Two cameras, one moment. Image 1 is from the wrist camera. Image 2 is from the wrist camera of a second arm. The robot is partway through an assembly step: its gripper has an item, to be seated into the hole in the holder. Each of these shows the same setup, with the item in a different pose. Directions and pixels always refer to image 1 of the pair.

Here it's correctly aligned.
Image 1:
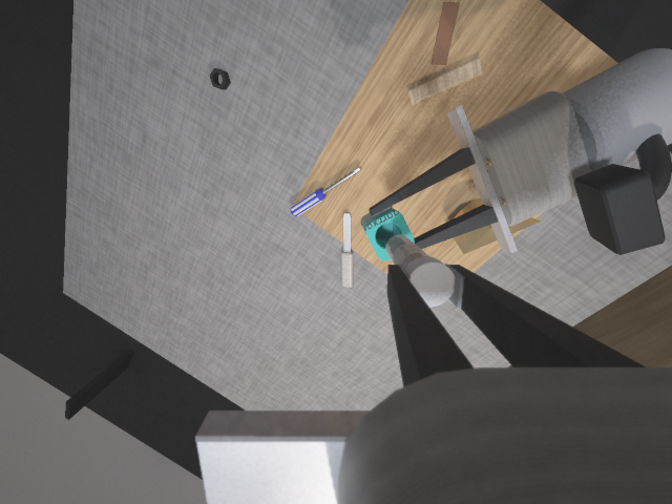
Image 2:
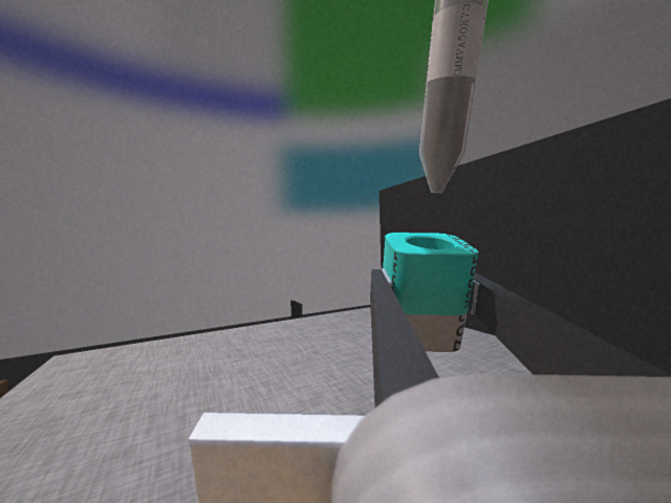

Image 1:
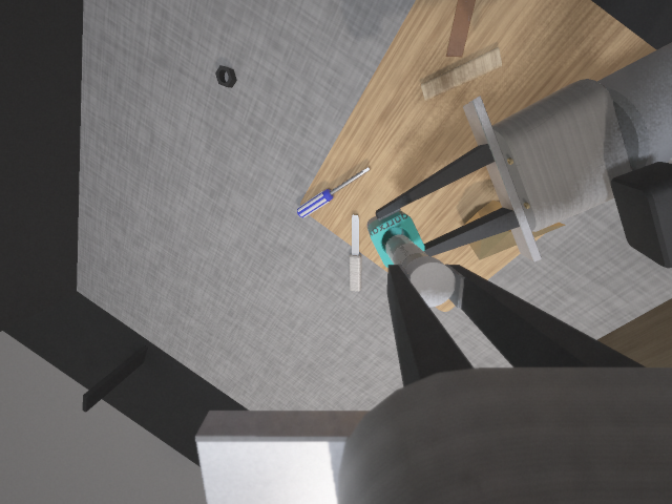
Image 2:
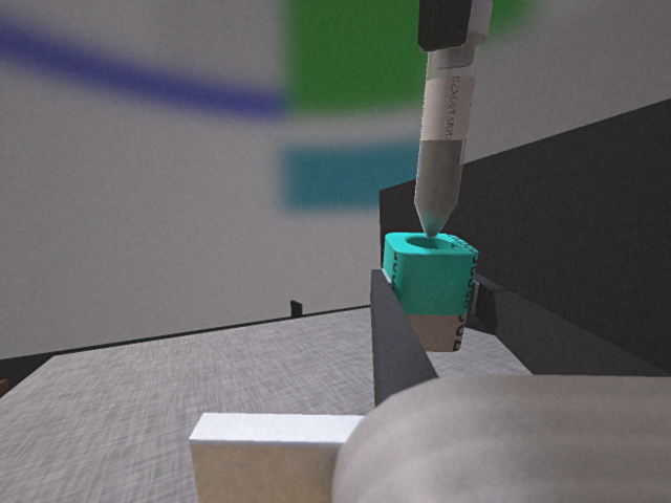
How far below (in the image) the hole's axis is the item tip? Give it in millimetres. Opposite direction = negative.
0.1
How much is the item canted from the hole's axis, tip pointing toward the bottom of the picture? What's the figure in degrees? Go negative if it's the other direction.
0

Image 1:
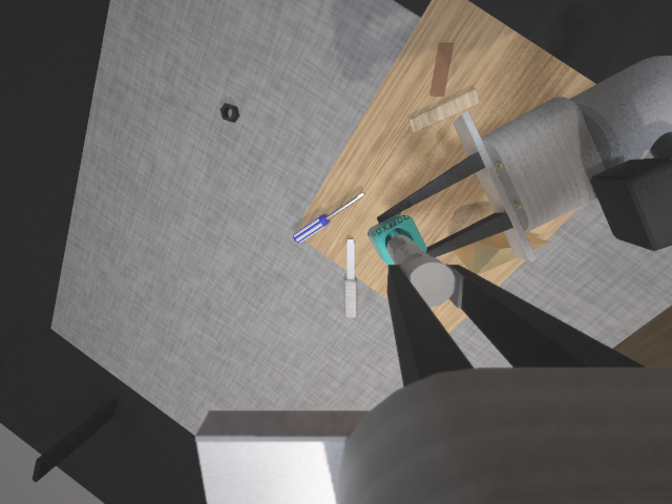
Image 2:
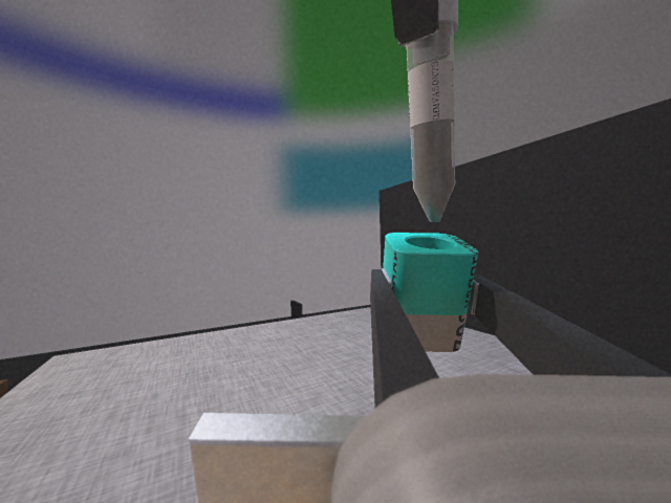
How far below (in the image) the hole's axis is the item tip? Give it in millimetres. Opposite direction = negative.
-0.2
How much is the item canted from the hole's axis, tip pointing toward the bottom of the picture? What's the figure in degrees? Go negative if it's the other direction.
-9

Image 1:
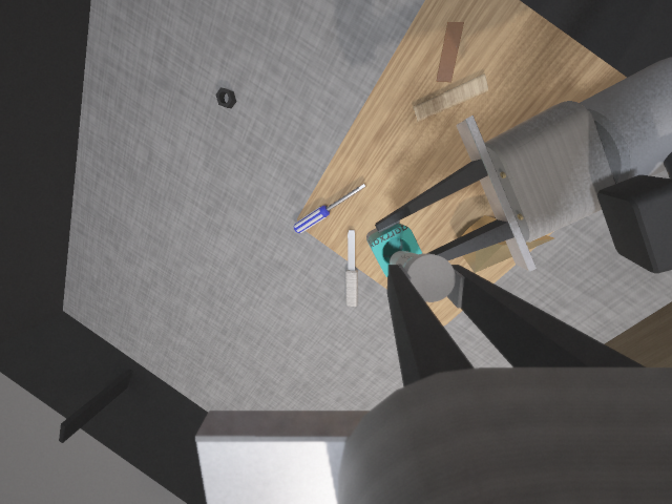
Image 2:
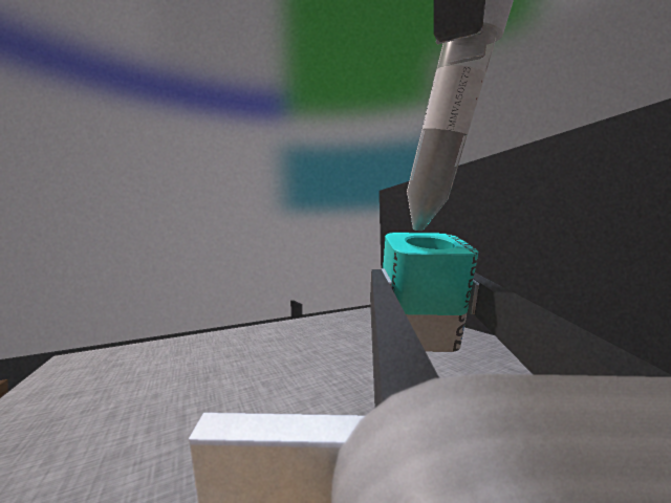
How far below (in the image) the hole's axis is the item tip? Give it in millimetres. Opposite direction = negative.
6.0
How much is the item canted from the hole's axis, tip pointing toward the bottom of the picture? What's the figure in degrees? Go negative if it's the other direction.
8

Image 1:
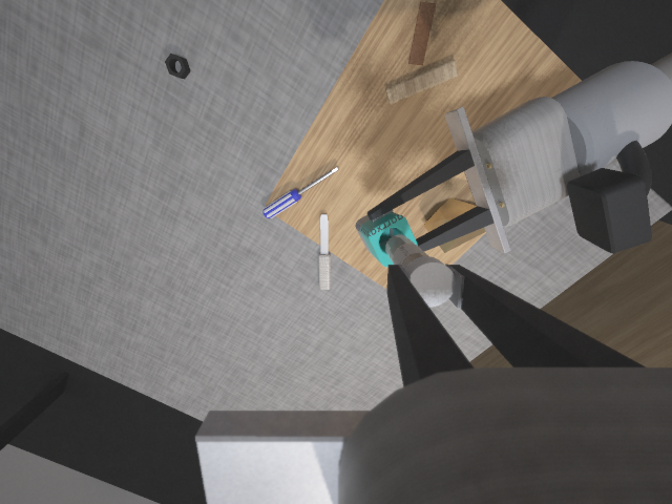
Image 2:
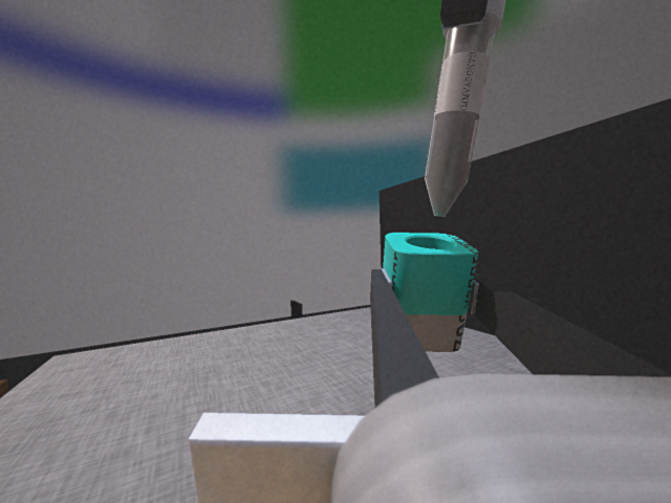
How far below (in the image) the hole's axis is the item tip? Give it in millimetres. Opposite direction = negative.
-2.2
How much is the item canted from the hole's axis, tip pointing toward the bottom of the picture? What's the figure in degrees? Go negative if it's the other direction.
1

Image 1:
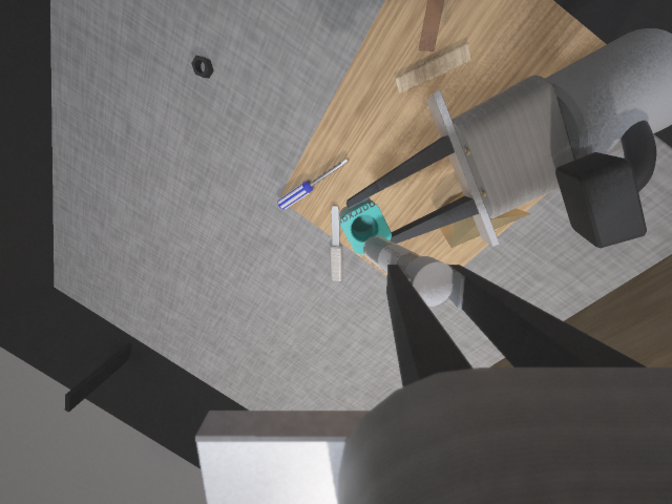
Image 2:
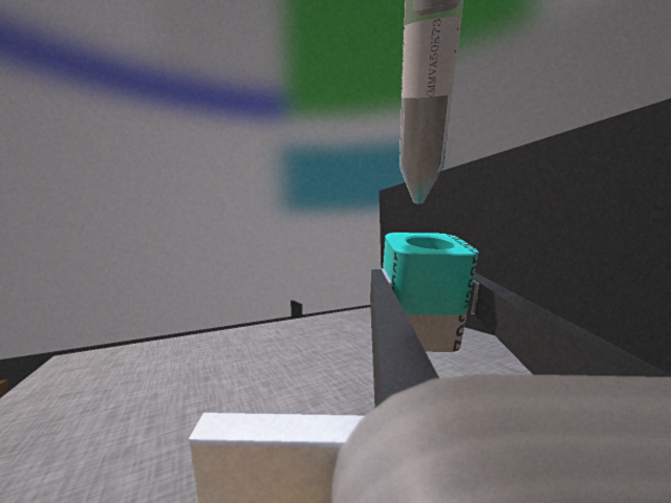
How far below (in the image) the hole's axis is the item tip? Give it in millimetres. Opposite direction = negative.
7.2
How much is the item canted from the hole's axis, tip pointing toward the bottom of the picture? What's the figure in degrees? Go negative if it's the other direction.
1
